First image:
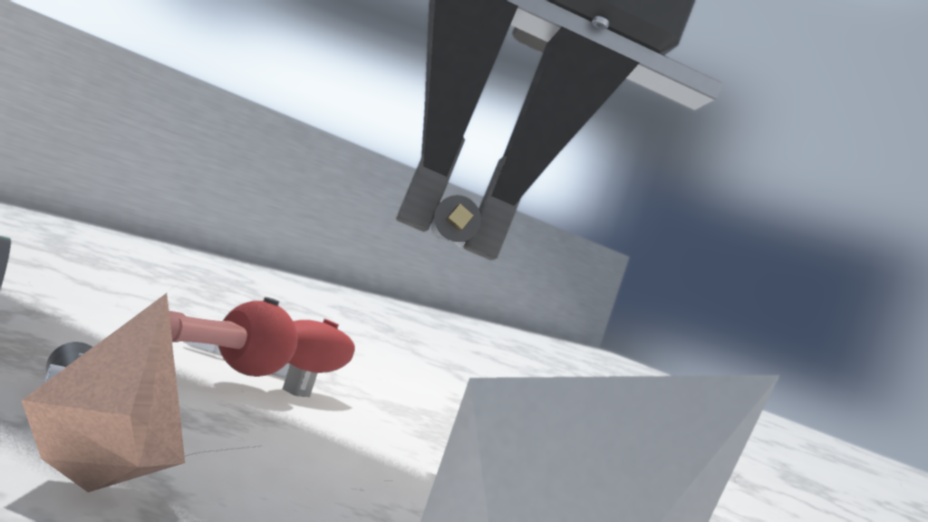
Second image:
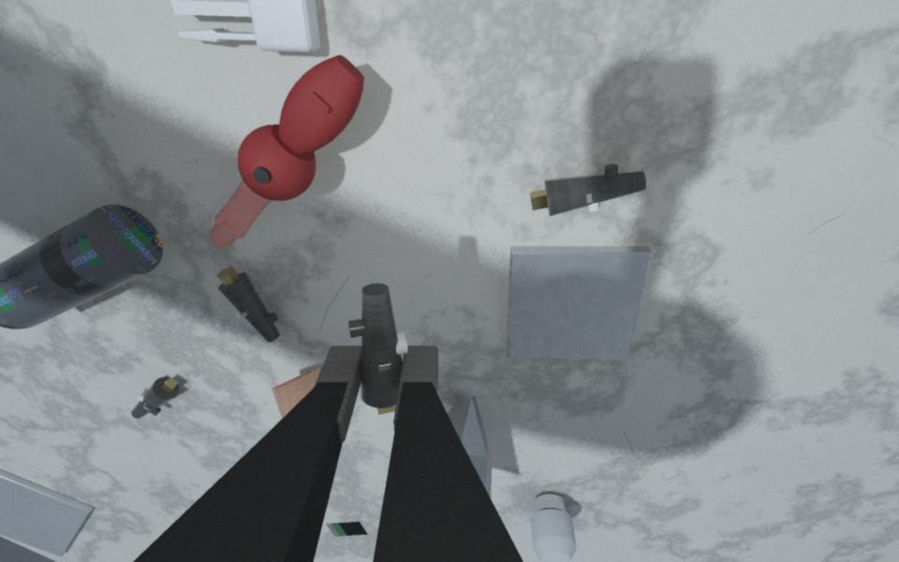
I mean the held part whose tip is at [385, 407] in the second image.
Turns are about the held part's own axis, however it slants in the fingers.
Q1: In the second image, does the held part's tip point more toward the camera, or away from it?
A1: away
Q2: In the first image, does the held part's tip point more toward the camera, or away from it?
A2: toward
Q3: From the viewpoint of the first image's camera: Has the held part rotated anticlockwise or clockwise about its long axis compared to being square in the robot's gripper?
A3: clockwise
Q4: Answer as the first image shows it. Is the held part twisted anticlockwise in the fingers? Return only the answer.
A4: no
